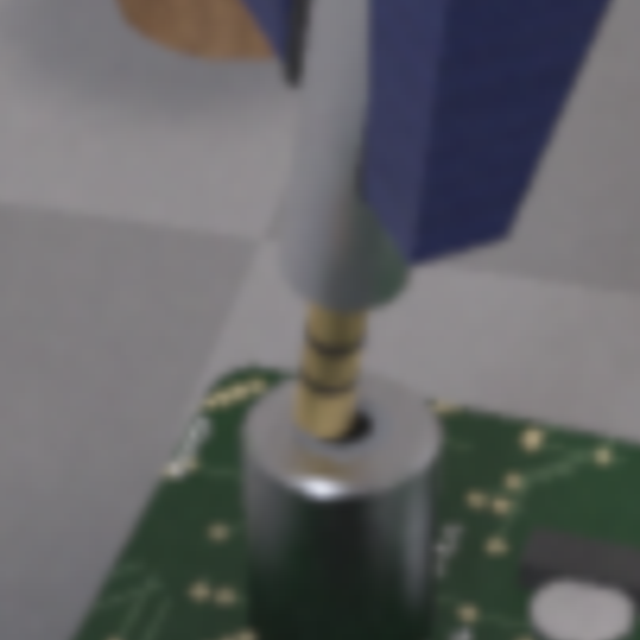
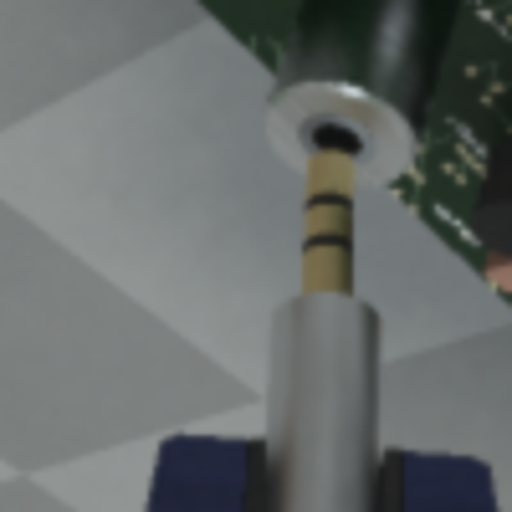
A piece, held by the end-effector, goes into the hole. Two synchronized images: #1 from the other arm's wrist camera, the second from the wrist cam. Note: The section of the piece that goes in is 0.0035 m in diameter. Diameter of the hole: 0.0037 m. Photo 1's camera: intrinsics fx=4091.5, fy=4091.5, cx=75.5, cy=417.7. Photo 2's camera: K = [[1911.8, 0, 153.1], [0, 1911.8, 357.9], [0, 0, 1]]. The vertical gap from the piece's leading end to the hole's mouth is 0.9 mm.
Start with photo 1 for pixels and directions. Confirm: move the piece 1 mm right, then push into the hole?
Not yet. Tilt the piece's tail end 5.6 degrees left and 11.4 degrees away from the camera, pivoting on its tip. Then make that move, and slide it straight in.
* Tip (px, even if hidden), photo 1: (321, 419)
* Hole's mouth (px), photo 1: (342, 426)
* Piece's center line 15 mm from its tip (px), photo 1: (348, 249)
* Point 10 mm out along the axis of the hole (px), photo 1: (343, 290)
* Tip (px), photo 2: (331, 159)
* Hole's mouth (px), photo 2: (337, 140)
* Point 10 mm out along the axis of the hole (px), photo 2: (302, 249)
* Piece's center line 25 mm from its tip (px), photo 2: (321, 463)
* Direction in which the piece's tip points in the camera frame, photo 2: [0.07, -0.85, 0.52]
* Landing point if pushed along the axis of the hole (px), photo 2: (333, 151)
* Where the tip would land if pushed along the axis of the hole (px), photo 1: (321, 431)
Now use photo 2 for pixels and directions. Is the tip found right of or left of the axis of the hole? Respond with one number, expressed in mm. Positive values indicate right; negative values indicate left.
0
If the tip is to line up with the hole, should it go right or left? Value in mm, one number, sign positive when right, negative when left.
0
